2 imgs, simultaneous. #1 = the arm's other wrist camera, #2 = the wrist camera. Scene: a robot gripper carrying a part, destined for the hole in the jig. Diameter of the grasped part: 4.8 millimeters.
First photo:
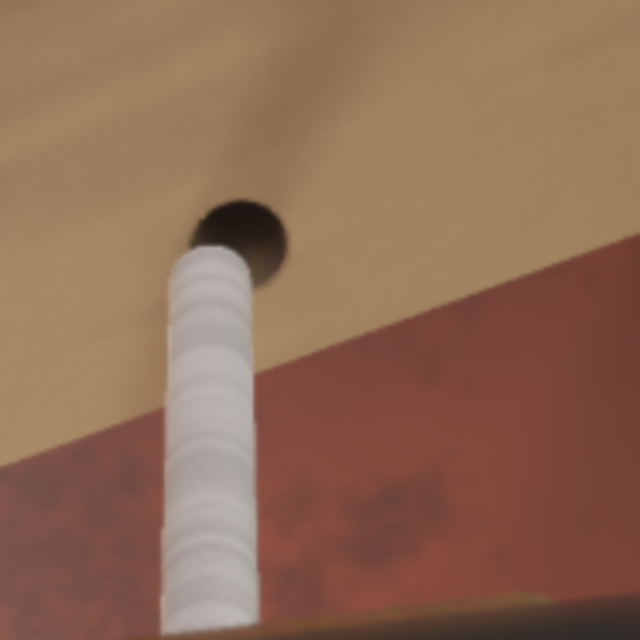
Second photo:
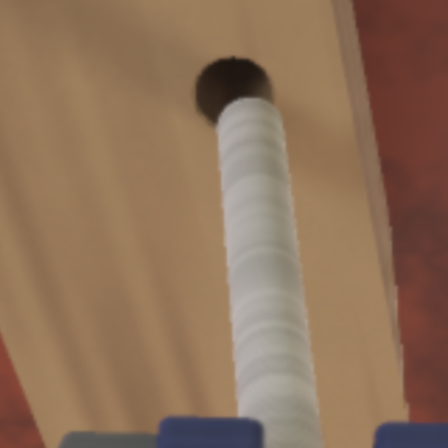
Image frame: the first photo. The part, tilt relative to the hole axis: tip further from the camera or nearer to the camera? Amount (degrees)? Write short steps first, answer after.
If it were straight, the part would be seen about 28° from end-on
It's seen about 32° from end-on
Its tail end leans 32 - 28 = 4° further from the camera, so its tip points nearer to the camera
Answer: nearer, 4°

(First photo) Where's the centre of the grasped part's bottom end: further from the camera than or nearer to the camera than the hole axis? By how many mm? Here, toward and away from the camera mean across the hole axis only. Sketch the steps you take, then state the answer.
The first photo: tip at [210, 282], hole at [239, 248]
The second photo: tip at [250, 127], hole at [233, 94]
Let g be the gap along the axis, d the offset away from the first photo's camera, and s the offset to the right in the first photo
s ≈ -1.8 mm
In the first photo it looks 1.8 mm out along the axis: 0.46 g + 0.89 d + 0.01 s = 1.8
In the second photo it looks 1.3 mm across the axis (right is positive): 1.0 d + 0.07 s = 1.3
Solving: g = 1.2 mm, d = 1.4 mm
Answer: further, 1.4 mm

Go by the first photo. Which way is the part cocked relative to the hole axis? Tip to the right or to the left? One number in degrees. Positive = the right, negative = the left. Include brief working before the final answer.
Tip at [210, 282]
20 mm back along its center line: [209, 492]
If it were straight, that would be at [216, 472]
The difference has a component of 7.6 px to the left
At about 18.97 px/mm, that's 7.6 / 18.97 = 0.4 mm
Its tail end leans asin(0.4 / 20) = 1° that way, so its tip points to the right
Answer: 1
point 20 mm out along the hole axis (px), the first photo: [249, 433]
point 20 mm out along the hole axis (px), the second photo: [229, 247]
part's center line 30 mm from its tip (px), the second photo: [276, 388]
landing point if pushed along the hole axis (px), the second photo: [250, 119]
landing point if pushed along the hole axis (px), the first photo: [209, 272]
